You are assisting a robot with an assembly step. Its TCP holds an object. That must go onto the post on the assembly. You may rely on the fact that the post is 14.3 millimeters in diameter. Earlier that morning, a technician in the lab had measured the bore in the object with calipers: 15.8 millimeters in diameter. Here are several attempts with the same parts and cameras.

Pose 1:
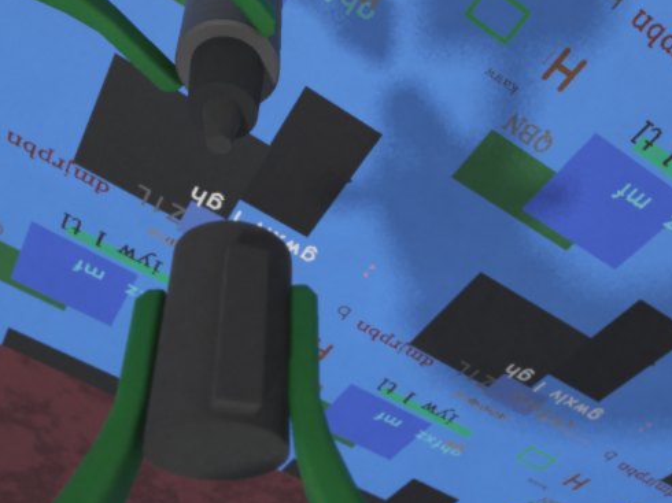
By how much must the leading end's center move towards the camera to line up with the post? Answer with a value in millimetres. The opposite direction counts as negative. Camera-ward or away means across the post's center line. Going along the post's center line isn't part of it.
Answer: 1.4

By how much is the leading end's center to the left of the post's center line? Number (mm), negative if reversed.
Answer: -4.1

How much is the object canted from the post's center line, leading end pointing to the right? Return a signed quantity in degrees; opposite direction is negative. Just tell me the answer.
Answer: 0

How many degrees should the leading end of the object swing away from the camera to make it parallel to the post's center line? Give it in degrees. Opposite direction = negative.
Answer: 0

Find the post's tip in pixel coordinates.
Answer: (218, 144)

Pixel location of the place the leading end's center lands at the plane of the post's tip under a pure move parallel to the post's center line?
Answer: (242, 153)

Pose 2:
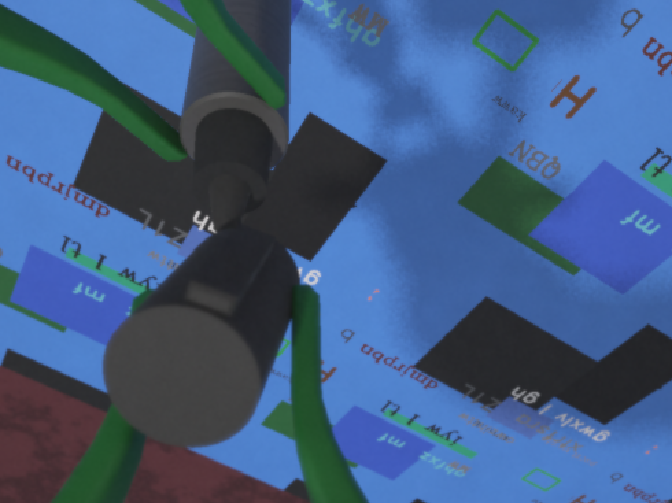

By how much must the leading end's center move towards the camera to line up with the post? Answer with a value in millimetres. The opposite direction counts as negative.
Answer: 0.6

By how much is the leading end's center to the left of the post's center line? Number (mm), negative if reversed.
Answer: -3.6

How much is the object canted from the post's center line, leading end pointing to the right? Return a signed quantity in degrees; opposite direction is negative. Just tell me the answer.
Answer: 12

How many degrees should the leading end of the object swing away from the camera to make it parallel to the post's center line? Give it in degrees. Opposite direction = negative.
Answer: -30

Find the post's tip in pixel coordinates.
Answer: (226, 227)

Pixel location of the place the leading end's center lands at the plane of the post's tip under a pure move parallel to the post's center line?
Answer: (247, 231)

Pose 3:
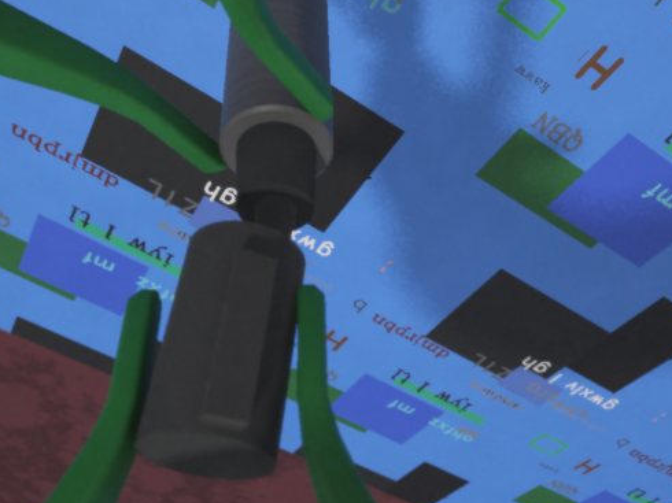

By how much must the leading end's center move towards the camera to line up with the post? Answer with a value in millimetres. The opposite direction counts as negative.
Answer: -2.0

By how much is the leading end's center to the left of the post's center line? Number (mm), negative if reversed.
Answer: 4.1

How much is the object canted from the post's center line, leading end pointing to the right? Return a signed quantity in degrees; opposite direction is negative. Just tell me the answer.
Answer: 7

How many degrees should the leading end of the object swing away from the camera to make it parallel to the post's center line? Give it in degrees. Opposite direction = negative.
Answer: 1

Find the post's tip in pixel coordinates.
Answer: (274, 252)

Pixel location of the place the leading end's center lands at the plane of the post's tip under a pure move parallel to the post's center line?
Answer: (248, 243)

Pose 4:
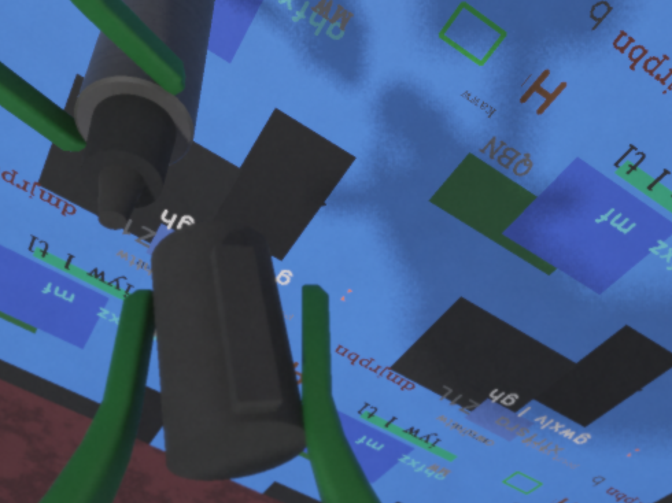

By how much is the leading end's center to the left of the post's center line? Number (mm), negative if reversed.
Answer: -15.4

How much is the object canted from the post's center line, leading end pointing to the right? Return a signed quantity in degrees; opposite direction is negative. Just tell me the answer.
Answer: -11

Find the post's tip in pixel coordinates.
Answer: (112, 220)

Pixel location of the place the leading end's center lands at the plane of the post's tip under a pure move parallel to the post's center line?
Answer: (214, 230)

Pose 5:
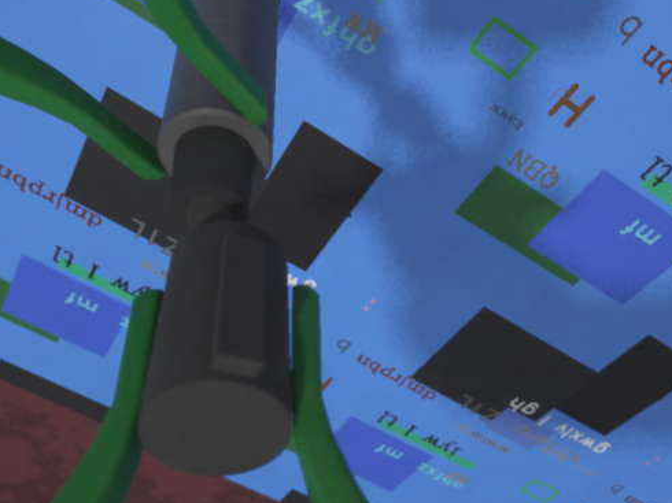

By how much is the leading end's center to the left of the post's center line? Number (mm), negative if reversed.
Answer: -4.2

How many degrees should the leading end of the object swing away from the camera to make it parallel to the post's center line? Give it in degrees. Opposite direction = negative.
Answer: -13

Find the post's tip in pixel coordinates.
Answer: (203, 251)

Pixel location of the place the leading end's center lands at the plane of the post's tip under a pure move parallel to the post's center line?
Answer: (230, 254)

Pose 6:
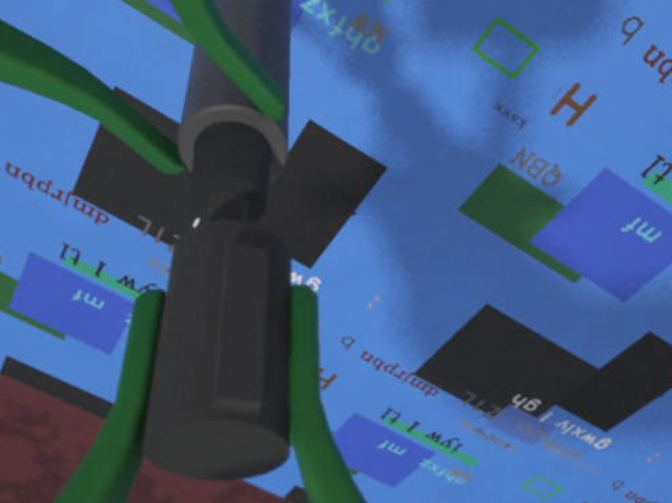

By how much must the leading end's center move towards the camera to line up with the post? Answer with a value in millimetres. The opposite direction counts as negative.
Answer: -3.4

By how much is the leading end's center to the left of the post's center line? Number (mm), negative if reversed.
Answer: -1.6

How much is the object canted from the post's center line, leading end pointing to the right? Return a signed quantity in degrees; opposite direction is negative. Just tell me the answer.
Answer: 0

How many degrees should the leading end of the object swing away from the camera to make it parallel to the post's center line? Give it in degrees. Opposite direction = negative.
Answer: 0

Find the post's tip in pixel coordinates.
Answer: (224, 242)

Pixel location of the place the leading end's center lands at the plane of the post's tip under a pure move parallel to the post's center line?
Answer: (235, 229)

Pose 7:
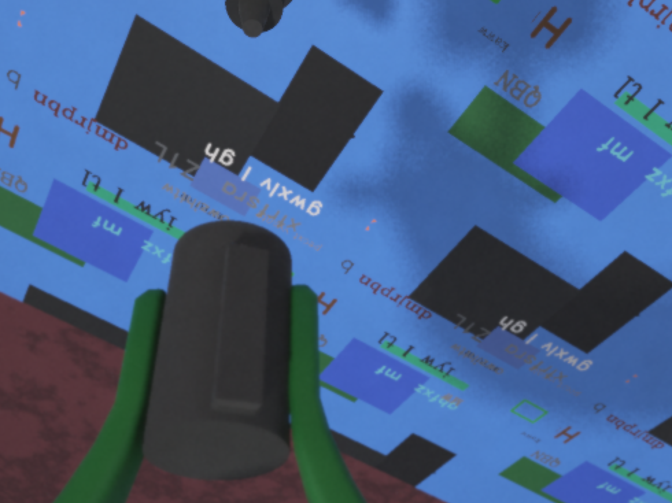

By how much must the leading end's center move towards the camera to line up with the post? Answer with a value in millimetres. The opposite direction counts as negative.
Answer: 0.0

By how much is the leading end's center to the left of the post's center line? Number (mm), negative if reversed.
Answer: 0.0

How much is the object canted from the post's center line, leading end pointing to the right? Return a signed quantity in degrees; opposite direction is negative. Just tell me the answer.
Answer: 0

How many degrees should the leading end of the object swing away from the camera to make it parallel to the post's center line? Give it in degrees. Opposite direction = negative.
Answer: 0

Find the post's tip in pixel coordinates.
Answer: (252, 28)

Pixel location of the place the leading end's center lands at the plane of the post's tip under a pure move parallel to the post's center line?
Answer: (252, 28)

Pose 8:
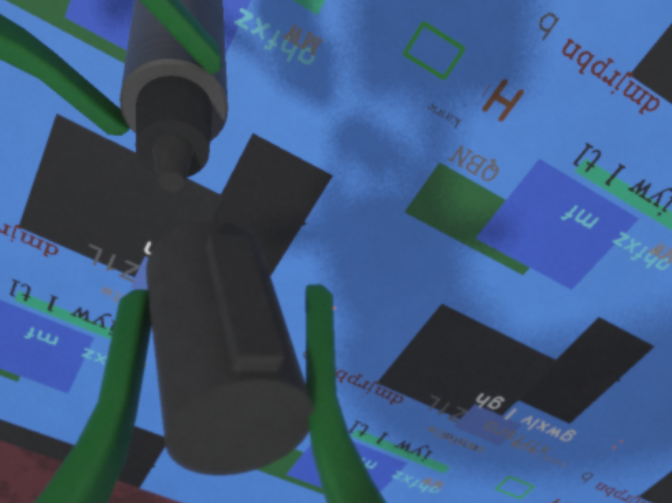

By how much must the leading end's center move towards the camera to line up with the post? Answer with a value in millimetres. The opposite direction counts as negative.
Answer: 1.5

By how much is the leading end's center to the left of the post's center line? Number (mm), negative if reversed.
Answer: -5.8

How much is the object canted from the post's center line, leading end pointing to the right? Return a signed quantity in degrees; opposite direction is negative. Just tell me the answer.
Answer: -7

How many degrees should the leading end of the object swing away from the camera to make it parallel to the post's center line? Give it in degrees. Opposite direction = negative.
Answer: -7

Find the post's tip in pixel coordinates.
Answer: (171, 181)

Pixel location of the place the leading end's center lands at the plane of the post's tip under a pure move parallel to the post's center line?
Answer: (205, 190)
